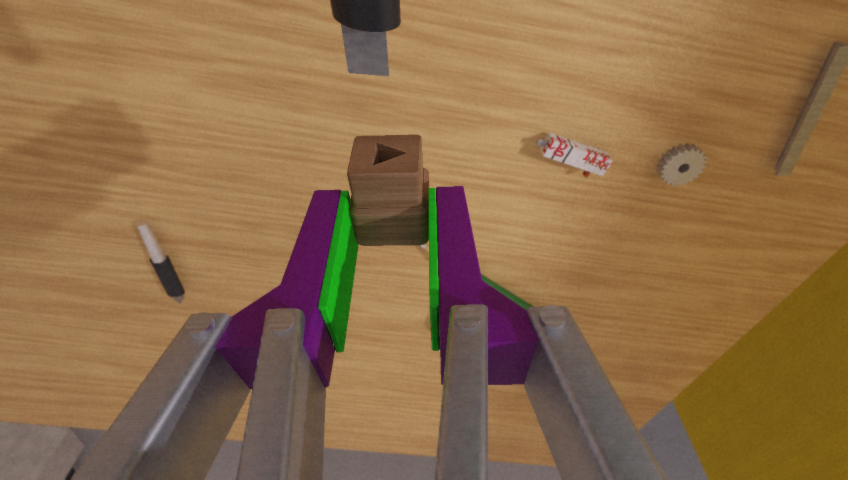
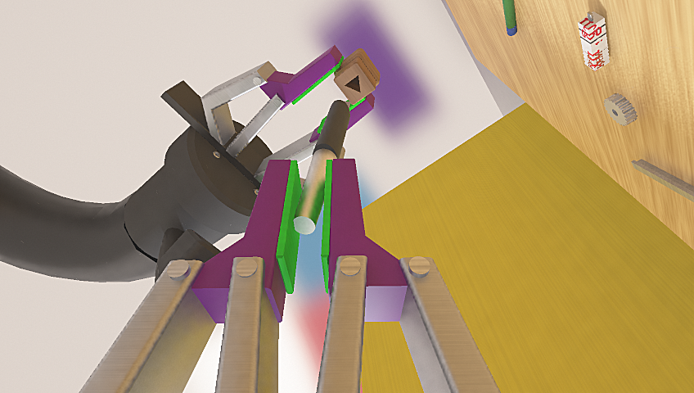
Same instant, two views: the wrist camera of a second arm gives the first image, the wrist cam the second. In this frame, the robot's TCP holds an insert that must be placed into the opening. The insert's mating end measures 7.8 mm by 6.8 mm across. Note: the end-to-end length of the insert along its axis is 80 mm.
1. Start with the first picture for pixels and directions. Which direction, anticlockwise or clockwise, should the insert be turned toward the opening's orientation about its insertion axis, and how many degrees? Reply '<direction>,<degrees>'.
anticlockwise,38
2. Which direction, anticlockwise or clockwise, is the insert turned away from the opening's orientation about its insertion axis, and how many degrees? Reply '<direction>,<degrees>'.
clockwise,38
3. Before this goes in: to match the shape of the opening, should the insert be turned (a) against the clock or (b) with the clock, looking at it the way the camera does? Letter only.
a
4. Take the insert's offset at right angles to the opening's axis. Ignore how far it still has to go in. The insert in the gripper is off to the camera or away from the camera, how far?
To the camera, 4.0 mm.
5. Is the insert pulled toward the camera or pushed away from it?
pulled
